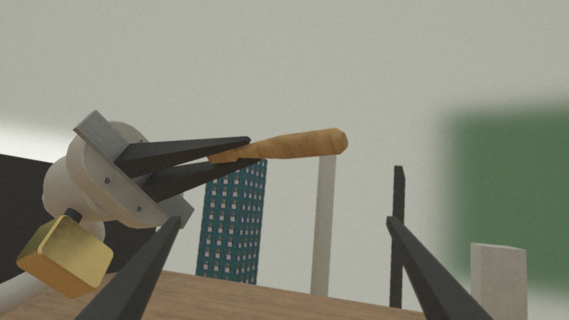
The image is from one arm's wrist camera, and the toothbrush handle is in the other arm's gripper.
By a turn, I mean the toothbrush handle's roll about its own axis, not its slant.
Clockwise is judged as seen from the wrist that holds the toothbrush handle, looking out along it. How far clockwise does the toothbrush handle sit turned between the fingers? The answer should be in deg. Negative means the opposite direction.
-9
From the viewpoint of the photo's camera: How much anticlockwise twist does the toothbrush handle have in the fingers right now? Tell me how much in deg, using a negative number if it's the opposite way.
-9
